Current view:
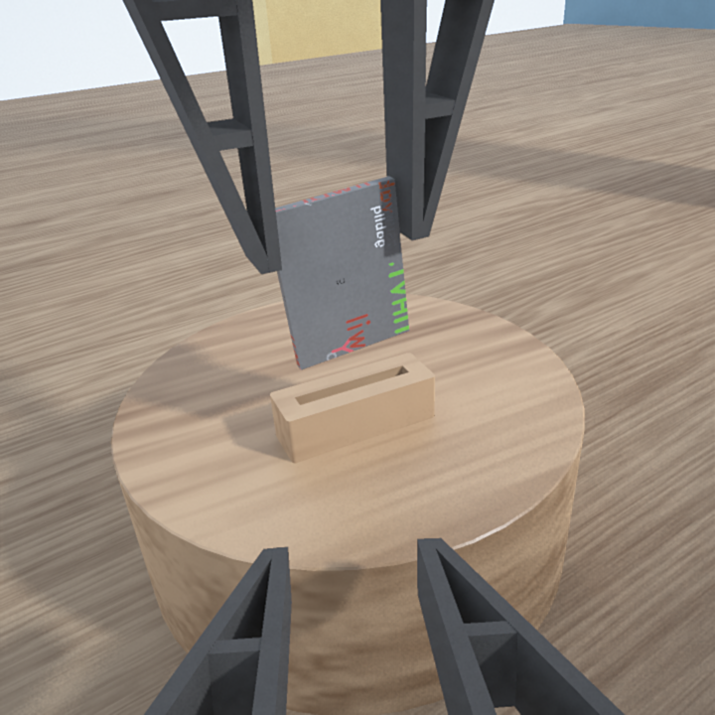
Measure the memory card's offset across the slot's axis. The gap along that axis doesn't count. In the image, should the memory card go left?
Yes

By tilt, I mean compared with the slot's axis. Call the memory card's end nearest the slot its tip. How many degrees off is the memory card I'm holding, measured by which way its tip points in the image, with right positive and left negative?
4°

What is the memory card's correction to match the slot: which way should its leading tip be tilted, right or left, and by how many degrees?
Left, 4 degrees

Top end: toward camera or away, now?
toward

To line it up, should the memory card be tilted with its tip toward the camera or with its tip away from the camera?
Tilt it 2° with its tip toward the camera.

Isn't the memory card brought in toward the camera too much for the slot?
Yes
